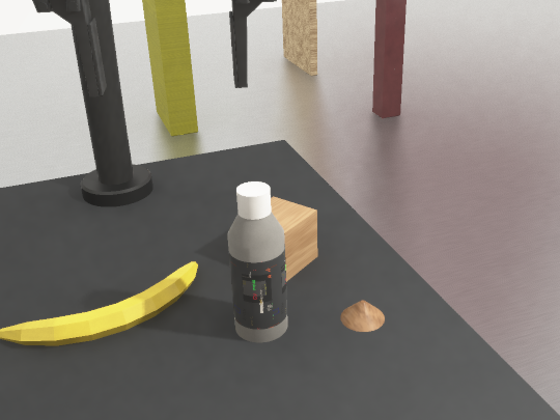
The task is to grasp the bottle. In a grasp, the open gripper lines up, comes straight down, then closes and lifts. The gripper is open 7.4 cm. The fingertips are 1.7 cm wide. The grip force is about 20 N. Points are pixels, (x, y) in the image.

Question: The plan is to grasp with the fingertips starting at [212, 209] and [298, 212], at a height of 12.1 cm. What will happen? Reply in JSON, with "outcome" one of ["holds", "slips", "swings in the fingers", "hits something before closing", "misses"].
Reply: {"outcome": "holds"}
